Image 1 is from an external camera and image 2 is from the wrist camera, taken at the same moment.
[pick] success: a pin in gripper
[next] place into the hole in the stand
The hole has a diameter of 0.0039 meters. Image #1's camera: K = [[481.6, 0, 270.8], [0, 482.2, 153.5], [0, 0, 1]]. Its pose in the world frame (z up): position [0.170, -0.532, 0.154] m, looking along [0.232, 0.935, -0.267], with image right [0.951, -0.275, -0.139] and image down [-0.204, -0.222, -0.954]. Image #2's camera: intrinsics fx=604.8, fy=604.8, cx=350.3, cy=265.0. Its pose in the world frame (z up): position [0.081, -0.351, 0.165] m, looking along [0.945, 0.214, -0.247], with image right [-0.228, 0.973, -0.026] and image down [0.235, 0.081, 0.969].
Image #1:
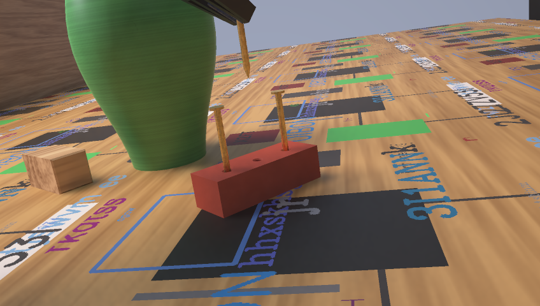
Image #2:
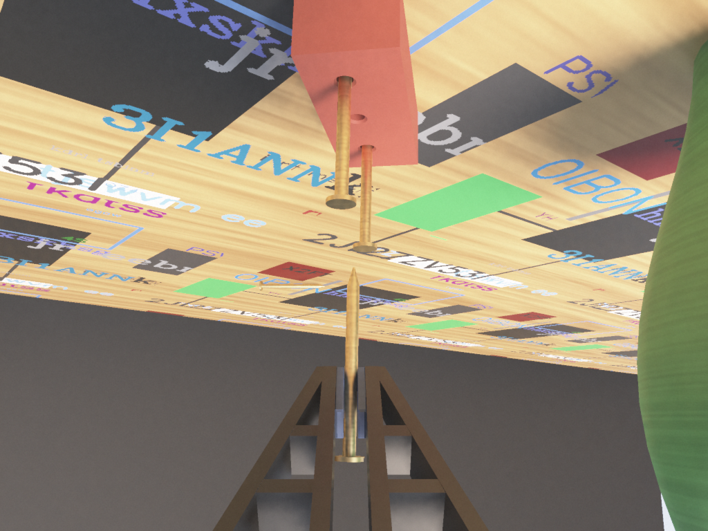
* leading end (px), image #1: [248, 77]
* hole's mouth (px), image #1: [257, 159]
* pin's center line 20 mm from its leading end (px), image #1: [241, 32]
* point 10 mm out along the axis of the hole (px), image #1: [254, 139]
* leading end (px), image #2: [353, 267]
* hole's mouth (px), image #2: [357, 119]
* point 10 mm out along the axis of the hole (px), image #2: [356, 155]
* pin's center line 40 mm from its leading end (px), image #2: [349, 441]
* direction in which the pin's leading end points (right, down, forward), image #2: [0.03, -0.97, 0.25]
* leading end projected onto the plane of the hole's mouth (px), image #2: [357, 122]
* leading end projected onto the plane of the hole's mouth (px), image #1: [260, 158]

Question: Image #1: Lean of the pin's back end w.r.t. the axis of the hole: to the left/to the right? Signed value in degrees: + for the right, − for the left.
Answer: 0

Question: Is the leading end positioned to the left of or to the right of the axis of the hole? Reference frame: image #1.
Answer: right

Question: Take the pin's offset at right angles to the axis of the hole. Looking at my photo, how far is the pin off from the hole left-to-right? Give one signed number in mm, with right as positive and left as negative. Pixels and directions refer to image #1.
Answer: +1.4 mm
